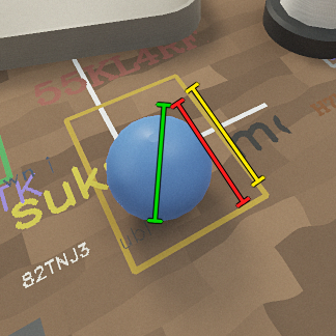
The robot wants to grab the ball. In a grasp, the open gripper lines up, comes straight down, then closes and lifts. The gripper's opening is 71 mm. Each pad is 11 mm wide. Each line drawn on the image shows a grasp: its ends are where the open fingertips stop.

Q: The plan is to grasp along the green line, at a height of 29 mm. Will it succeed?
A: Yes
